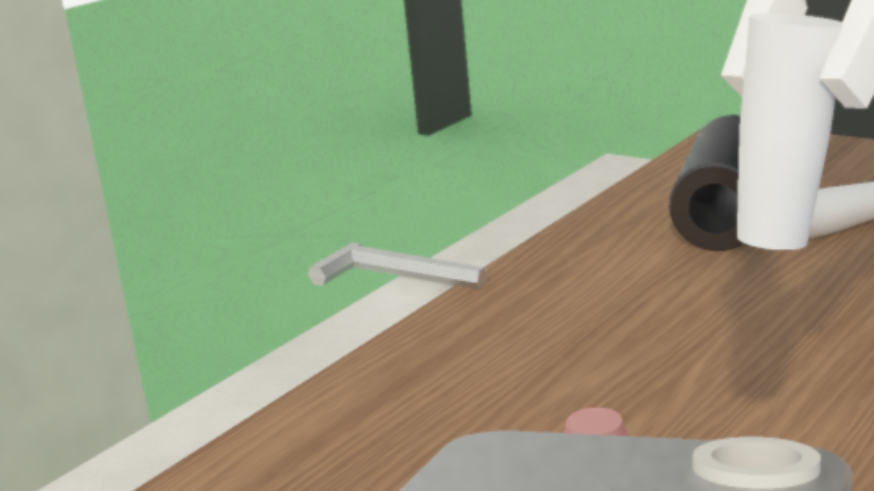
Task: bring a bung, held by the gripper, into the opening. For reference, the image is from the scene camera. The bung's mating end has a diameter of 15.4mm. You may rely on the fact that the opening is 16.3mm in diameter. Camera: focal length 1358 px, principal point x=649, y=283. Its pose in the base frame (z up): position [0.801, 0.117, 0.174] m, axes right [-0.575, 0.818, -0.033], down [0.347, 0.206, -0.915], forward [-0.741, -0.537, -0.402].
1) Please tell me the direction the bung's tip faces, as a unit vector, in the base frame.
[0.15, -0.03, -0.99]

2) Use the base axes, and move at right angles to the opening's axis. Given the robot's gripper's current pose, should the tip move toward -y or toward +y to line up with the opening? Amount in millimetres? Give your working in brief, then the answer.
Move to the right ≈ -2.0 mm, along [-0.50, 0.86, -0.02]
Move further from the camera ≈ -0.3 mm, along [-0.84, -0.49, -0.23]
y: -2.0 × 0.86 + -0.3 × -0.49 = -1.6 mm
=> -y, 1.6 mm

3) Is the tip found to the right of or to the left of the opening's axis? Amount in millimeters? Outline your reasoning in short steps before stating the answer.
Tip at x=772, y=239, opening at x=756, y=455
Gap along the axis ≈ 39.4 mm
Pushed straight in, it lands at x=767, y=455
Its miss has a component of 11.4 px to the right
Scale that way ≈ 5.55 px/mm
Offset = 11.4 / 5.55 = 2.1 mm
=> right, 2.1 mm

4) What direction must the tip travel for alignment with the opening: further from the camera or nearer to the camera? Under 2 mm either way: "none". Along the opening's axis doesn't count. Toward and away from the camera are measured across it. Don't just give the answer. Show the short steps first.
Tip at x=772, y=239, opening at x=756, y=455
Gap along the axis ≈ 39.4 mm
Pushed straight in, it lands at x=767, y=455
Its miss has a component of 0.5 px further from the camera
Scale that way ≈ 1.66 px/mm
Offset = 0.5 / 1.66 = 0.3 mm
=> none

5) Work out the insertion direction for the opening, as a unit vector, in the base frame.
[0.21, 0.10, -0.97]

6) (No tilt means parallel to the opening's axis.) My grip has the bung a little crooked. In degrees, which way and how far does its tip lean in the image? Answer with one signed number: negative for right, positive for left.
5°

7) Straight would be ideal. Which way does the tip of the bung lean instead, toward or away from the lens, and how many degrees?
Away from the lens, 7°

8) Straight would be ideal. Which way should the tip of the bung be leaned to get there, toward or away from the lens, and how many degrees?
Toward the lens, 7°
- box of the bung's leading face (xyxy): [737, 230, 806, 249]
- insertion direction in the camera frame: [0.00, 0.98, 0.18]
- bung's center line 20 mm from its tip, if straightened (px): x=774, y=125
